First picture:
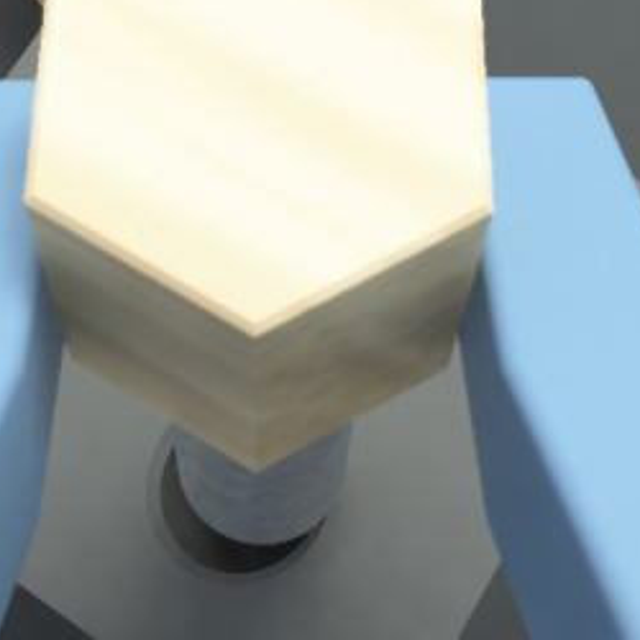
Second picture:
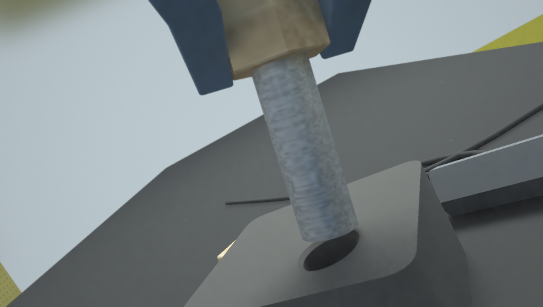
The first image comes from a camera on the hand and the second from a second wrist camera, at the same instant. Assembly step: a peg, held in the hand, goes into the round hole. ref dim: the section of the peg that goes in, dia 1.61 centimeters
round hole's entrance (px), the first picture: (237, 484)
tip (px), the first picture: (262, 458)
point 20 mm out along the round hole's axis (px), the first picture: (186, 436)
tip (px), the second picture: (329, 230)
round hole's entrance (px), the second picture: (327, 249)
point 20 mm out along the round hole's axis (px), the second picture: (293, 187)
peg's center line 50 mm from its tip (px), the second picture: (276, 56)
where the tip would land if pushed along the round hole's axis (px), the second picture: (336, 241)
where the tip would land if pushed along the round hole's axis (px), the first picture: (270, 467)

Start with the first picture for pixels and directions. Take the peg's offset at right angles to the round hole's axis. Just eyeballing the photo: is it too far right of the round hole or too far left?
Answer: It's too far right.

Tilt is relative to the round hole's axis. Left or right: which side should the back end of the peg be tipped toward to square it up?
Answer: Left

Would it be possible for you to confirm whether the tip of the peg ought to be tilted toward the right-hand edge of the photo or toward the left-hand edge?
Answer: It ought to be tilted toward the right-hand edge.

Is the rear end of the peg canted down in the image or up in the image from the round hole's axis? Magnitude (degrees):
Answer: up, 3°

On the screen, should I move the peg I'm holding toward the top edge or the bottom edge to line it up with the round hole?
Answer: bottom

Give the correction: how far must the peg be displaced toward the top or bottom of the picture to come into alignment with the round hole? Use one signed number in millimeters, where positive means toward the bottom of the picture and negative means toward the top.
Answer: +1.5 mm
